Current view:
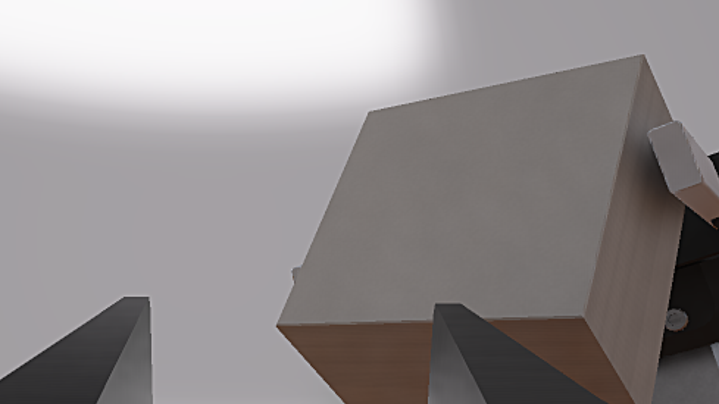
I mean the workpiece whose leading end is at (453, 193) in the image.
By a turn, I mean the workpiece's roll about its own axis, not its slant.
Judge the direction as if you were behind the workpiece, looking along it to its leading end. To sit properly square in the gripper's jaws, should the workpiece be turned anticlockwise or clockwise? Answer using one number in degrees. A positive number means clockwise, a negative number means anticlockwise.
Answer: 18.0

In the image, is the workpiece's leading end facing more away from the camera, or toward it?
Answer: toward
